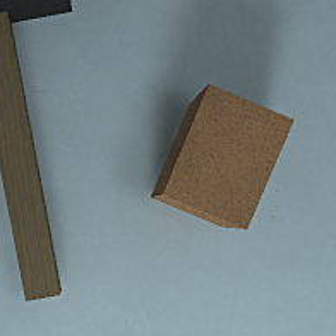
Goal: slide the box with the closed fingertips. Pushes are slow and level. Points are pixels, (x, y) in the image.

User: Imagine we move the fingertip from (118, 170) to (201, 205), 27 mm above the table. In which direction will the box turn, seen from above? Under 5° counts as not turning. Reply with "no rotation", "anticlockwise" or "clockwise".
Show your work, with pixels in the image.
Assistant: In the image, it goes mostly right.
The center of mass is at (216, 161).
The push's line passes below the center of mass.
Pushing right, below the center of mass, turns it counterclockwise.
Answer: anticlockwise
